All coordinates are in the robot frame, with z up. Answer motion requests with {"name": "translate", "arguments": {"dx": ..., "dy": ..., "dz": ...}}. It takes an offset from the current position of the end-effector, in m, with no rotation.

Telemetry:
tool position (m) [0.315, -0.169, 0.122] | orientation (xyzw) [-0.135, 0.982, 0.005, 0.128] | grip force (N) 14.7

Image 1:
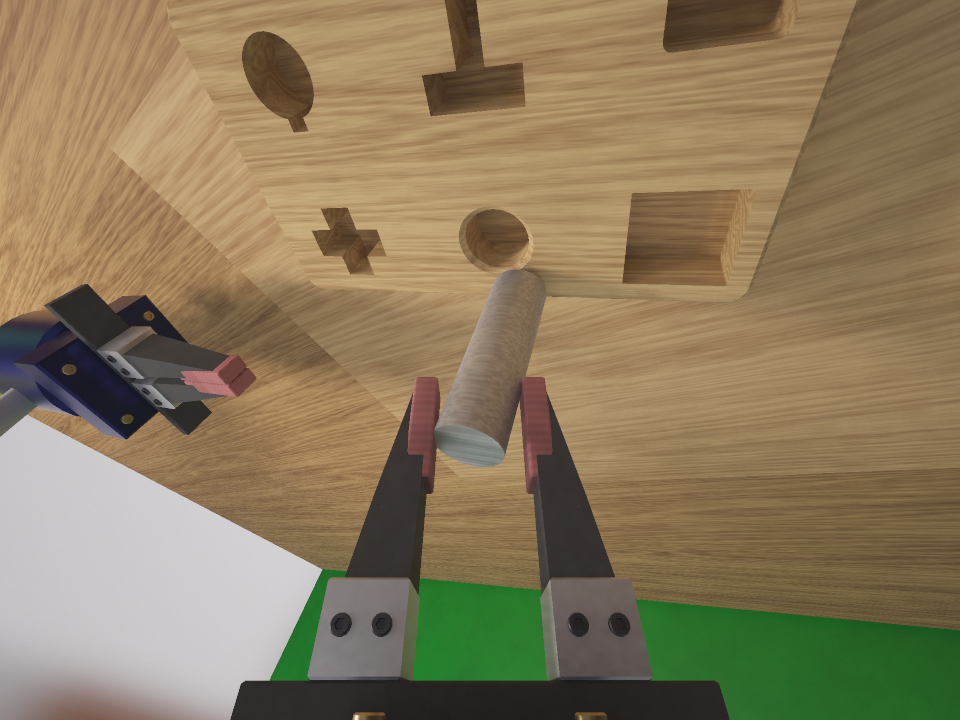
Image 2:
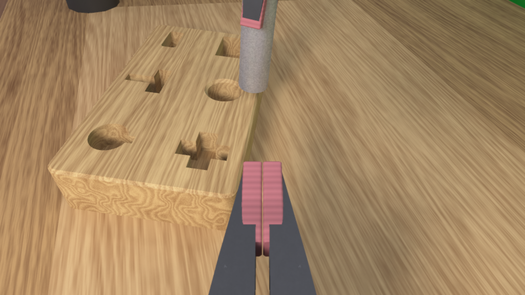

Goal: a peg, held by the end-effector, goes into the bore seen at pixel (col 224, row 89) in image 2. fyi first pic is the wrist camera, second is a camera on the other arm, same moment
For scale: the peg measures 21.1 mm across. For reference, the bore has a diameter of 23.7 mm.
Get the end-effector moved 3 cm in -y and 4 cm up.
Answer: {"name": "translate", "arguments": {"dx": 0.000, "dy": -0.030, "dz": 0.040}}
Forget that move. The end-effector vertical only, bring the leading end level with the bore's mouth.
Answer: {"name": "translate", "arguments": {"dx": 0.000, "dy": 0.000, "dz": -0.003}}
